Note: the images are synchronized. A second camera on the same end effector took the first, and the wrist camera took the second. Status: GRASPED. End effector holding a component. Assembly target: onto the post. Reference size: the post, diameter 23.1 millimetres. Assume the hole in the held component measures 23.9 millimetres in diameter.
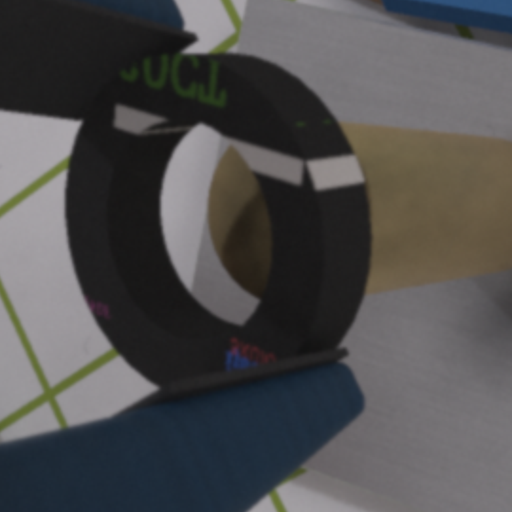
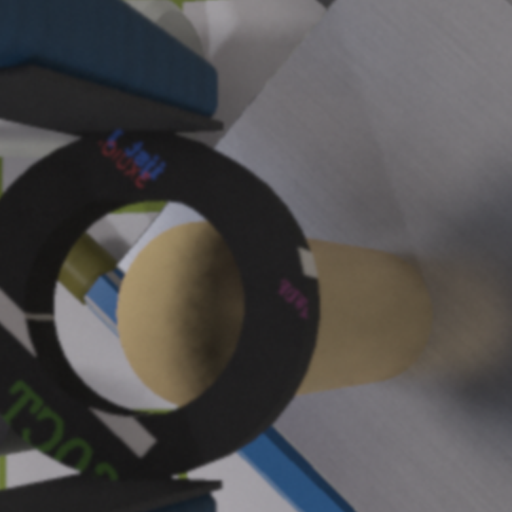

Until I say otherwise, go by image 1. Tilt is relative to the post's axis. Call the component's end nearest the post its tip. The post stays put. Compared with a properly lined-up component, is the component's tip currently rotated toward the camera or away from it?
The tip is rotated 9° toward the camera.

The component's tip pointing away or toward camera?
toward

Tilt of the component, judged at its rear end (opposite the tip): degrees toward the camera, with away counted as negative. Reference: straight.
-9°

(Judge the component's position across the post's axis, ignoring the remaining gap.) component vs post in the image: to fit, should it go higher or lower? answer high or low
high

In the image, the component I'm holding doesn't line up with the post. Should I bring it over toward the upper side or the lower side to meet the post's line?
upper

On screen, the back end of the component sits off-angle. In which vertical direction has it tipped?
Down

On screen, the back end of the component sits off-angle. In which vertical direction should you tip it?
Up
